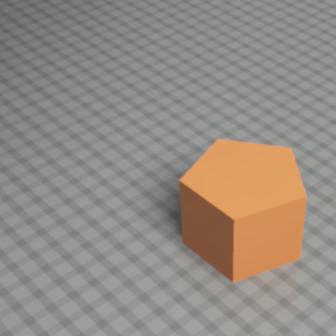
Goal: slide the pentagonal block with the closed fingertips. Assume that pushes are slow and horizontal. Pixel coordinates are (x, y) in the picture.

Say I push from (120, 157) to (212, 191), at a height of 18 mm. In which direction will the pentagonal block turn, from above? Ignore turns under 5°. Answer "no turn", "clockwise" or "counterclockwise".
no turn
